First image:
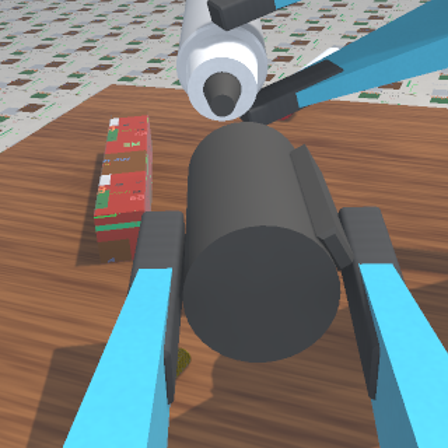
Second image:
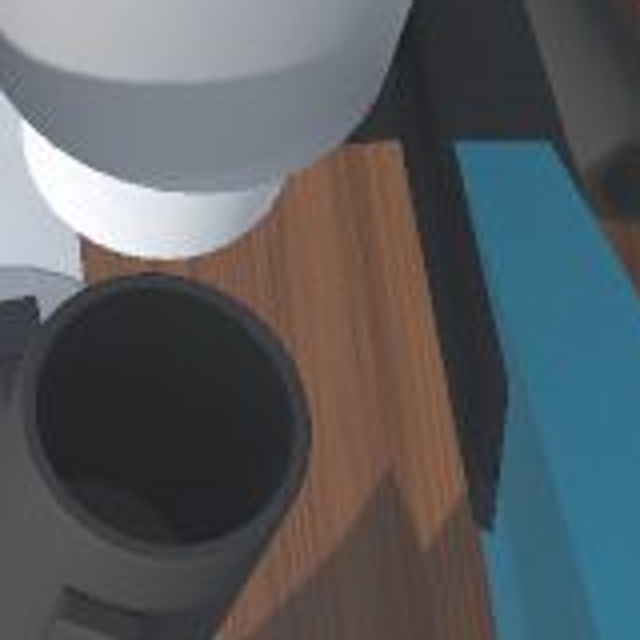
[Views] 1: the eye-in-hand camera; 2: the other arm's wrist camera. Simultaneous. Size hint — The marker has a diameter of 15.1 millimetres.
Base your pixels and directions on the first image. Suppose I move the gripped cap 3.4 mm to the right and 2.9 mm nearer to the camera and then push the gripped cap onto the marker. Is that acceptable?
Not yet. That move goes the wrong way. Tilt the gripped cap's back end 6° further from the camera, pivoting on its leading end. Shift the gripped cap 3.4 mm to the left and 2.9 mm nearer to the camera. Then guide it straight on.
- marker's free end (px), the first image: (222, 105)
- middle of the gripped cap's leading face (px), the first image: (244, 174)
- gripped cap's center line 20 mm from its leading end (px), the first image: (253, 235)
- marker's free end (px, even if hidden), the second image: (141, 204)
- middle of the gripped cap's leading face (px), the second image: (165, 410)
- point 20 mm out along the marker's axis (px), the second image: (107, 360)
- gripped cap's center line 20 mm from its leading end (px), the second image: (107, 542)
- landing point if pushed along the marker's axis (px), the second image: (208, 254)
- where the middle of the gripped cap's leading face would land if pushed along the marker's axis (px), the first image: (240, 119)
